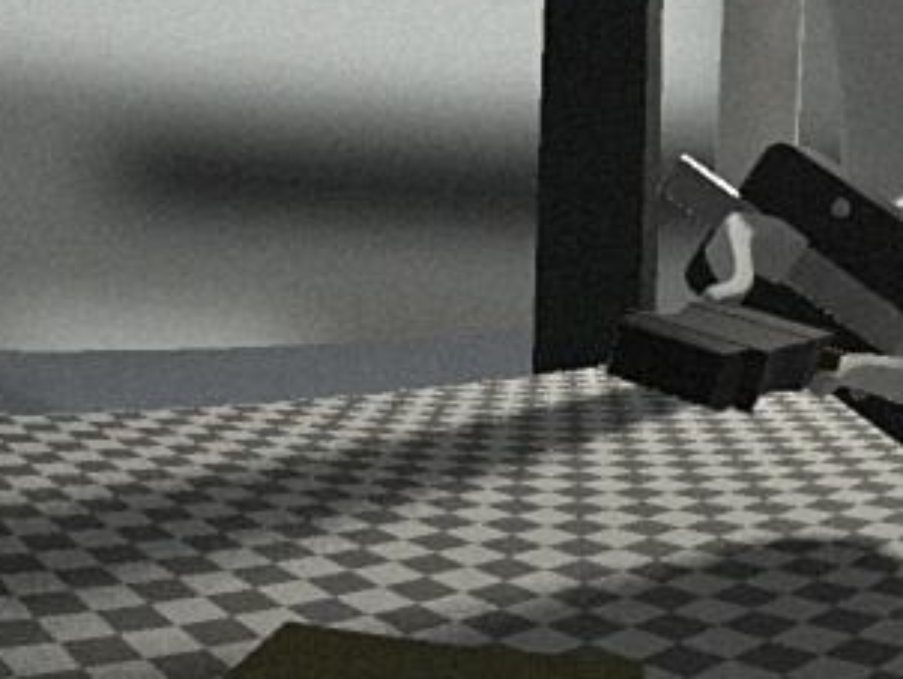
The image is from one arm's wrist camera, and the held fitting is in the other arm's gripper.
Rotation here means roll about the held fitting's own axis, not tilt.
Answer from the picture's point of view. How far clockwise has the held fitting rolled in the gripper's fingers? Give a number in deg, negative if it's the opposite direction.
-20

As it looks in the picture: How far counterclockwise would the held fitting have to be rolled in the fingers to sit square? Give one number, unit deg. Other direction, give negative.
-20

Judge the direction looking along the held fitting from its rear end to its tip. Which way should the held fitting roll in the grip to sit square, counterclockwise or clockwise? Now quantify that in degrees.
20° counterclockwise

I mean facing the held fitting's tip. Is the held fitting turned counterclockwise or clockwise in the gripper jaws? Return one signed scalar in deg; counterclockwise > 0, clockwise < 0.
20

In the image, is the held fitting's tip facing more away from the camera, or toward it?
Toward
